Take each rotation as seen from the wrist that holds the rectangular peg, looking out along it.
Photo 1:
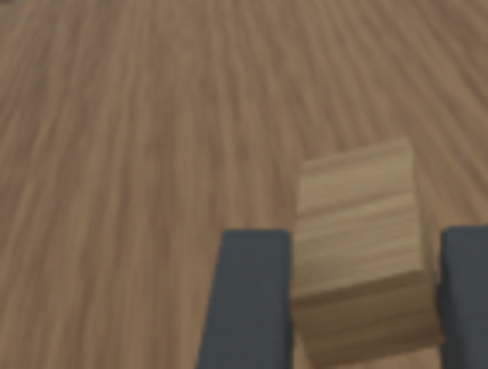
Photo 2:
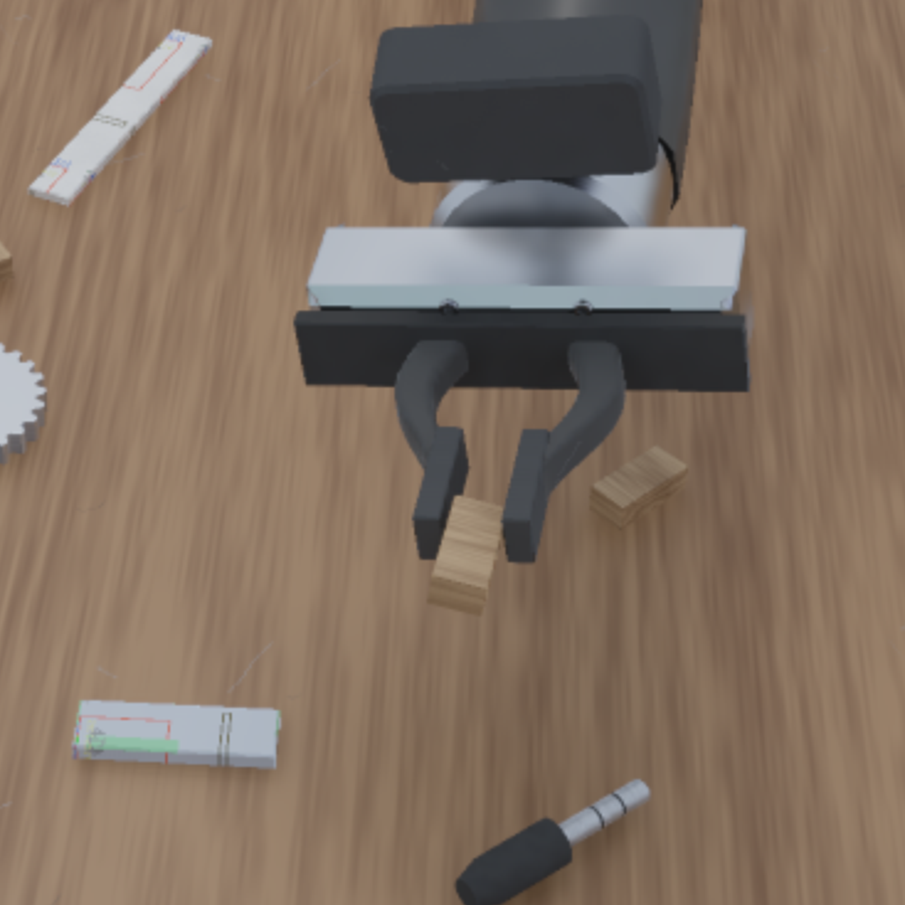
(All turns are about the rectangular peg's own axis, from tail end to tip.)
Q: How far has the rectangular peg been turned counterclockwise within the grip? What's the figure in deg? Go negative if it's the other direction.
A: 15
